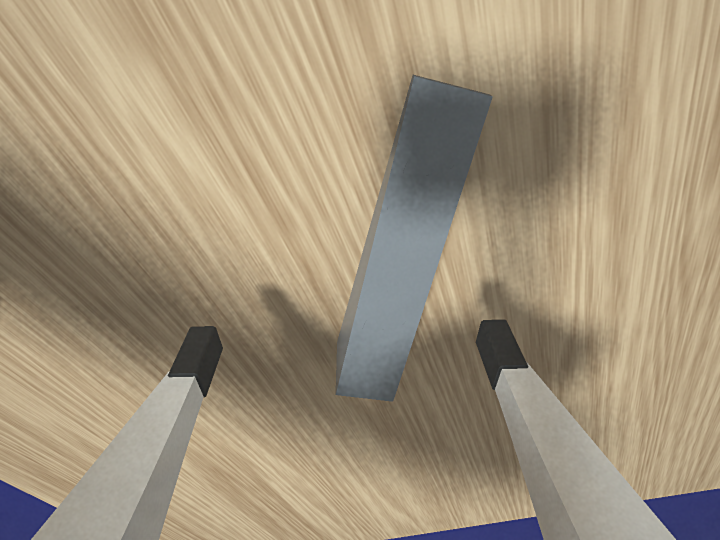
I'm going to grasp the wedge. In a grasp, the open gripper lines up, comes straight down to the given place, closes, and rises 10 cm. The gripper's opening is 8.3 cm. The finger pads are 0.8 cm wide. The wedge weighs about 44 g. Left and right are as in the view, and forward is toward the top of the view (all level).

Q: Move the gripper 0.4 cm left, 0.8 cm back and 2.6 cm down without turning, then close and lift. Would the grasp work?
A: Yes

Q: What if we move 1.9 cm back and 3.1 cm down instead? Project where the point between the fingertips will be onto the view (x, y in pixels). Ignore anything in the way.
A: (350, 310)

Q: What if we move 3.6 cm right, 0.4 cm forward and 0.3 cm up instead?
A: (464, 330)
